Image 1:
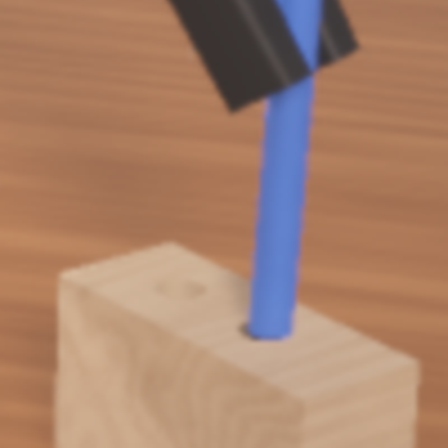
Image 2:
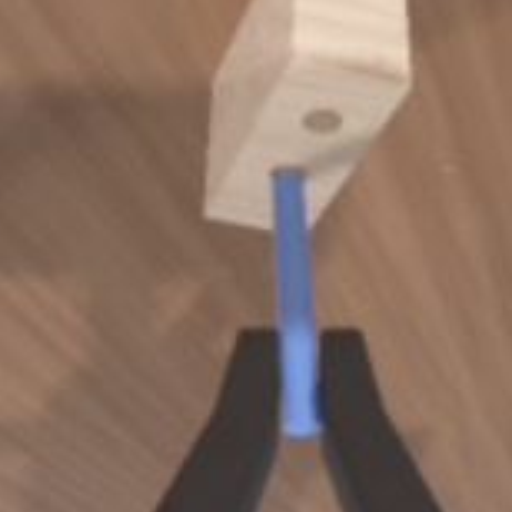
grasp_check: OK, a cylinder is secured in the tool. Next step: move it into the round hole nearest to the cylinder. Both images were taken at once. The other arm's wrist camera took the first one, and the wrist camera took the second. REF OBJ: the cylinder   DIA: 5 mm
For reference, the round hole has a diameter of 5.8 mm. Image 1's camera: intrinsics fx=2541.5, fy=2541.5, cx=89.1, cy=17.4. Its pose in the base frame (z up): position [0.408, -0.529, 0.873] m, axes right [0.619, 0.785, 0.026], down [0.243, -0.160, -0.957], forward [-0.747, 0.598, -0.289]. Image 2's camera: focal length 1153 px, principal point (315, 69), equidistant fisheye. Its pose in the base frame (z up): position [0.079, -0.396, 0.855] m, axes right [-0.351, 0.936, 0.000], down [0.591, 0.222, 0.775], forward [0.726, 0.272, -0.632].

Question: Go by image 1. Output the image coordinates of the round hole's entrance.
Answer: (263, 330)
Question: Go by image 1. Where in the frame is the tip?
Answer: (270, 330)
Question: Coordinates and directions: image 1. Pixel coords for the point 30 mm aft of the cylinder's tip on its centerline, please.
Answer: (291, 71)
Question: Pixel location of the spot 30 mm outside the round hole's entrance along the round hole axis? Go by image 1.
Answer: (276, 76)
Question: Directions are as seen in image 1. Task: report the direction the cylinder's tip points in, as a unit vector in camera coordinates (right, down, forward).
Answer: [-0.06, 0.97, 0.24]
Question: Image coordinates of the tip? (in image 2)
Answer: (287, 180)
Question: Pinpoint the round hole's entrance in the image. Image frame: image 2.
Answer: (288, 175)
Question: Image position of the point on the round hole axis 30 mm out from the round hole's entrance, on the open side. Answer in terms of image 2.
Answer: (286, 356)
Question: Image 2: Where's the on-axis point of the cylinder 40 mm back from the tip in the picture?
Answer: (302, 427)
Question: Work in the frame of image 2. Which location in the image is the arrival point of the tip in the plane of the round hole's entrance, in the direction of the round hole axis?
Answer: (287, 178)
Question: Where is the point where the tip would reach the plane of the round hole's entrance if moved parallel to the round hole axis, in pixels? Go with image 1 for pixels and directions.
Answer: (270, 333)
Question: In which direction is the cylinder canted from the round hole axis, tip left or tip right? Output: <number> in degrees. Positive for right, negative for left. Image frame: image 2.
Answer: -4
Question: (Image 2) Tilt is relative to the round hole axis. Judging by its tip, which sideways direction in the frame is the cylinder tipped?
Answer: Left
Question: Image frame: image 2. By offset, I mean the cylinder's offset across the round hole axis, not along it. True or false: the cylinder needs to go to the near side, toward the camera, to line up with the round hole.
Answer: True
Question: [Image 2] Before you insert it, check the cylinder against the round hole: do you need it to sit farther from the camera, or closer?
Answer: Closer
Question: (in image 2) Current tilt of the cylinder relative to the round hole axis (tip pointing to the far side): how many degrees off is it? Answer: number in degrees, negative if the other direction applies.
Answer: 0
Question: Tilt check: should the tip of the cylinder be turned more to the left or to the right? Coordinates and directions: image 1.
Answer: right
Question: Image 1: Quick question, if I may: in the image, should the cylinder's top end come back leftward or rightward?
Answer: It should come back 2° leftward.
